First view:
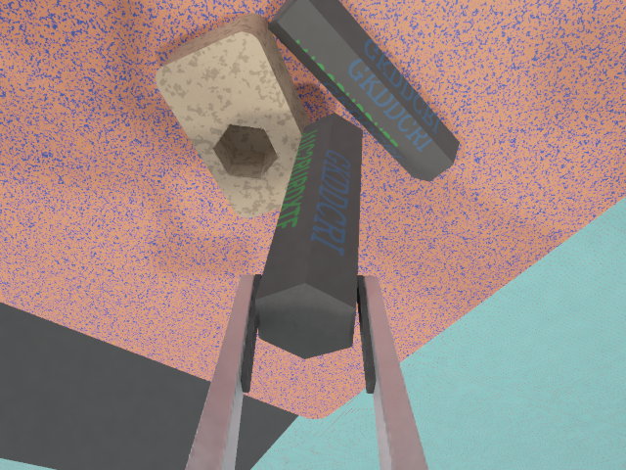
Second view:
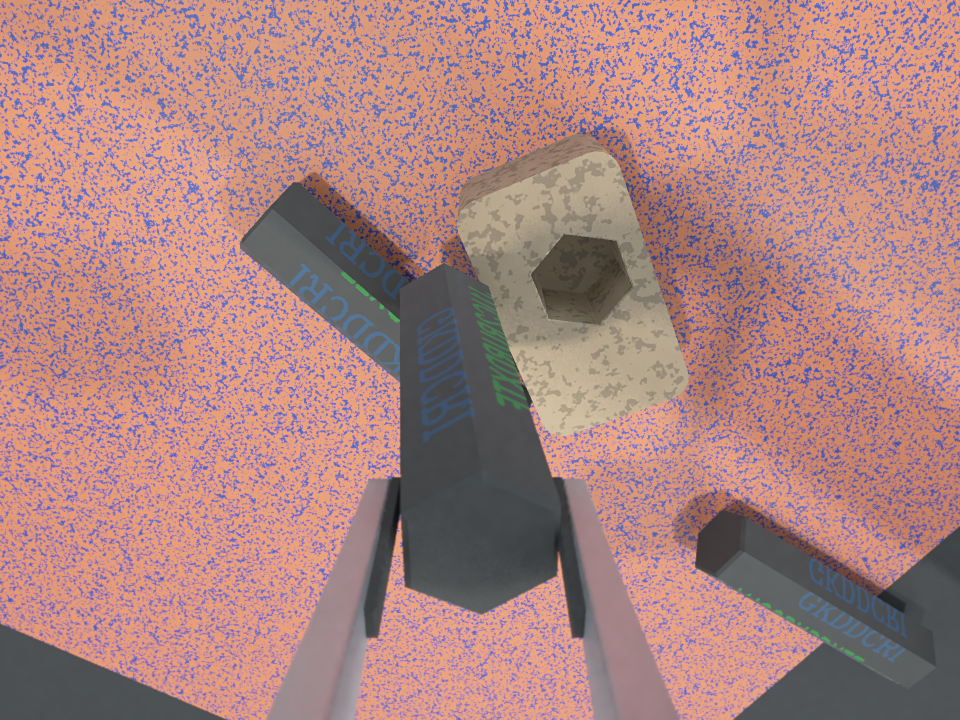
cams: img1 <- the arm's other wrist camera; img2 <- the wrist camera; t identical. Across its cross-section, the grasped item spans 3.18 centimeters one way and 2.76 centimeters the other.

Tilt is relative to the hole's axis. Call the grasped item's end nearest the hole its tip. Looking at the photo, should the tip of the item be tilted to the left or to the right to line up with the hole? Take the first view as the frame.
To the left.
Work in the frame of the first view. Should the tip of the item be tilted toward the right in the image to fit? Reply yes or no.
no
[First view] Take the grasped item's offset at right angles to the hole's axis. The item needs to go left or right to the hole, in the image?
Left
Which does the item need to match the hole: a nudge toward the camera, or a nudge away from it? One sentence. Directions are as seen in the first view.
It needs a nudge away from the camera.
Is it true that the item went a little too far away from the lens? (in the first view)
No
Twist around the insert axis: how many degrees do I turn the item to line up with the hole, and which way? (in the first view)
23°, counterclockwise
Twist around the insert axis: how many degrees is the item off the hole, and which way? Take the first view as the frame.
23°, clockwise
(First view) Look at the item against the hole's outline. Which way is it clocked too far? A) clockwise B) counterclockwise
A
